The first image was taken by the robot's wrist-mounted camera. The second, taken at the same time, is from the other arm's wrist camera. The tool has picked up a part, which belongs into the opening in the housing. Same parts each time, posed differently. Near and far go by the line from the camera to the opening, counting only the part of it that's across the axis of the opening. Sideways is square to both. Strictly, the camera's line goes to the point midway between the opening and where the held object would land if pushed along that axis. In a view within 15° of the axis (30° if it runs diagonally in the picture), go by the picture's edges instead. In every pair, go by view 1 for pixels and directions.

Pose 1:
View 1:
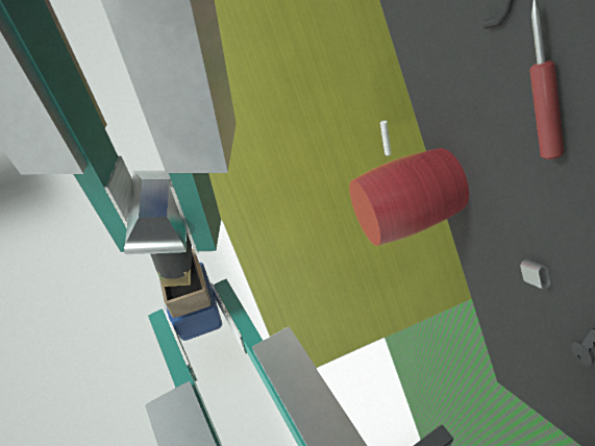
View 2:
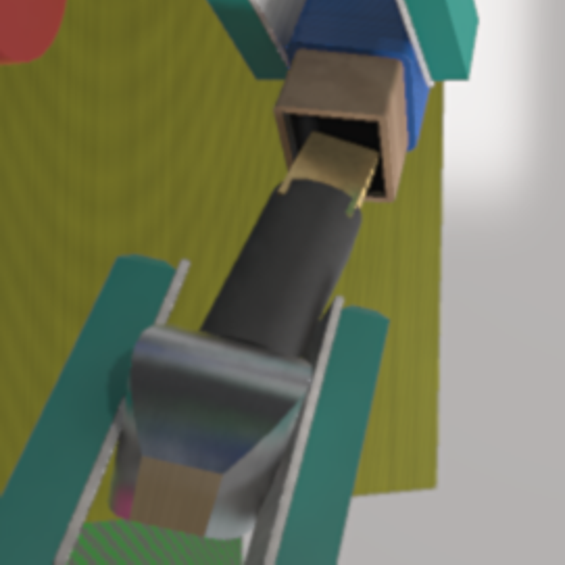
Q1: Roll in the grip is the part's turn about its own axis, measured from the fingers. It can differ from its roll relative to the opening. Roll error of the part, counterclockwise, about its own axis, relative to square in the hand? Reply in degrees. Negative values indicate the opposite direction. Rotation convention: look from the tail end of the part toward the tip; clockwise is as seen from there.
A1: 6
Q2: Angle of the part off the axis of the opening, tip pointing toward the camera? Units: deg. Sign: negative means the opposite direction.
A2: -12
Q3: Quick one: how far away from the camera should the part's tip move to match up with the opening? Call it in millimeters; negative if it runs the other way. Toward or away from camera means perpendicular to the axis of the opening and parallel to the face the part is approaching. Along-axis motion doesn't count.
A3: -2
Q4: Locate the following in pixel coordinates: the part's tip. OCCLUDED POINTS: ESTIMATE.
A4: (177, 267)
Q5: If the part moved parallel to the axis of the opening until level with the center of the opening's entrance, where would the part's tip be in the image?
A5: (179, 270)
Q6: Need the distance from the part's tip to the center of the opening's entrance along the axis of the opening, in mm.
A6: 2 mm

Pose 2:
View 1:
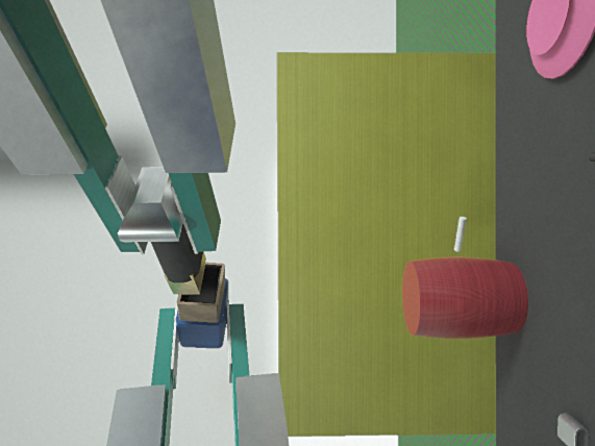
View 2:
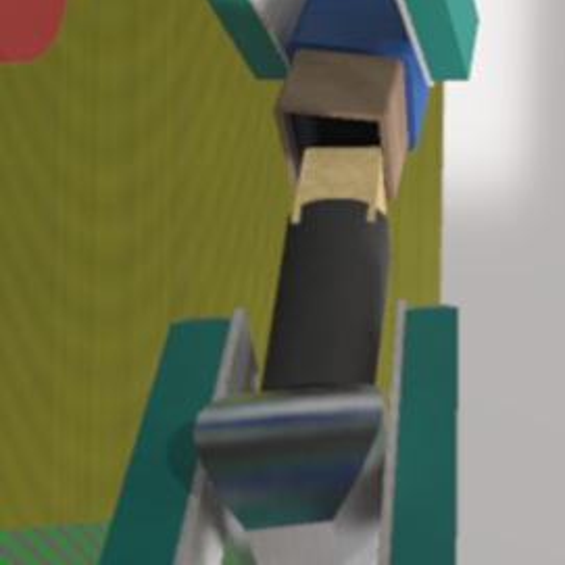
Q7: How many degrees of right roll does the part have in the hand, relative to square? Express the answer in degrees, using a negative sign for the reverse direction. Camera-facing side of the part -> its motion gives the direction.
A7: 0
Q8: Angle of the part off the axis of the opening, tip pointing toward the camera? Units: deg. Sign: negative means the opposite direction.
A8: -5
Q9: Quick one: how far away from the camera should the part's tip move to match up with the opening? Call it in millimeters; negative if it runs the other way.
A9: 2
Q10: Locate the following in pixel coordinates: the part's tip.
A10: (190, 277)
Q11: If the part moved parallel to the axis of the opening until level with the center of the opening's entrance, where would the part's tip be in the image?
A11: (192, 287)
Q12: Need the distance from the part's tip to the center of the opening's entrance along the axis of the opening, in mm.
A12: 7 mm

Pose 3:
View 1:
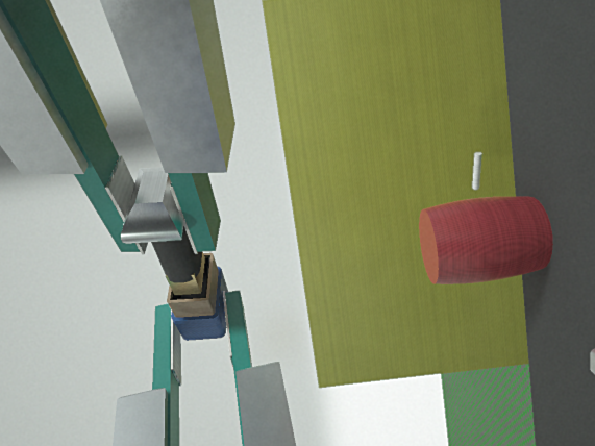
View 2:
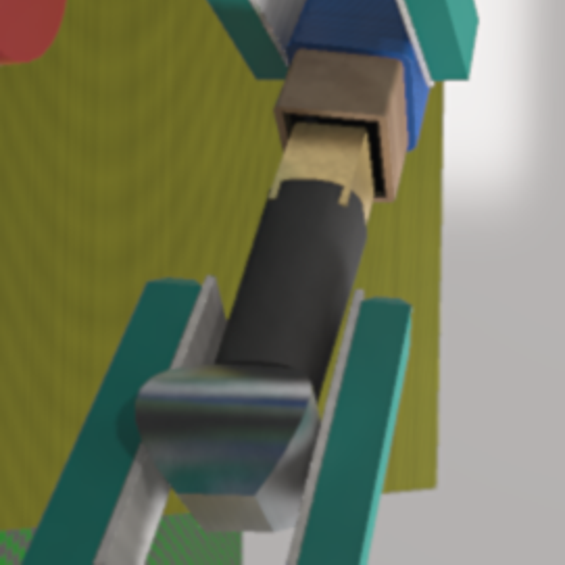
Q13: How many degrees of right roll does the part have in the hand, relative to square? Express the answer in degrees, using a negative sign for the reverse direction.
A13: 4
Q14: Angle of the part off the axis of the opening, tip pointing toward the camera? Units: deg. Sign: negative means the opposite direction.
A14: 0
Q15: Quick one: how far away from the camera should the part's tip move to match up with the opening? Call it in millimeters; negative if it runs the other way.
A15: 0
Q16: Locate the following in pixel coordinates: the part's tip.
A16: (190, 277)
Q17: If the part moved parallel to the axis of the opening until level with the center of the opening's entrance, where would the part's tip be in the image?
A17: (190, 277)
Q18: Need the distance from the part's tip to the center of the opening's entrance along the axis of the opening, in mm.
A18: 0 mm

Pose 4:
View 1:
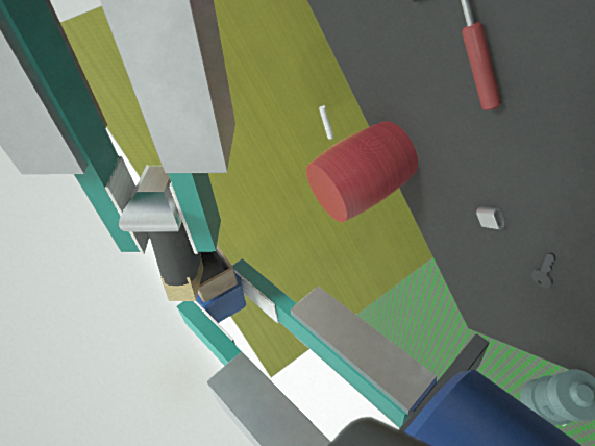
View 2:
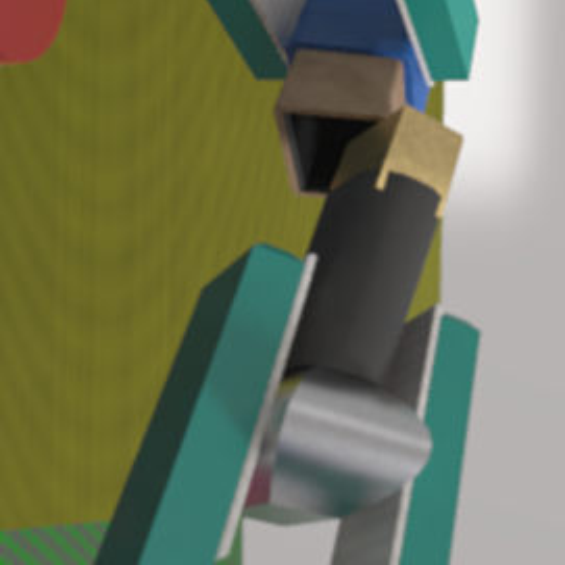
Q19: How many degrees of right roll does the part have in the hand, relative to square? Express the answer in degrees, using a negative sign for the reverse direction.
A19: 0
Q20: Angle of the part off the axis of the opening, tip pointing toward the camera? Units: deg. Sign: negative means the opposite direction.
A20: 7
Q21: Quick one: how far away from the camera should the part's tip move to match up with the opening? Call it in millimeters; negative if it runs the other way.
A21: 10
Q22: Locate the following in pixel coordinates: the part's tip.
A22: (187, 285)
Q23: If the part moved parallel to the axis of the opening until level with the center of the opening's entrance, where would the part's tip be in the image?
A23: (188, 287)
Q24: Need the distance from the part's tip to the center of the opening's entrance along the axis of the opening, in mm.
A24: 1 mm
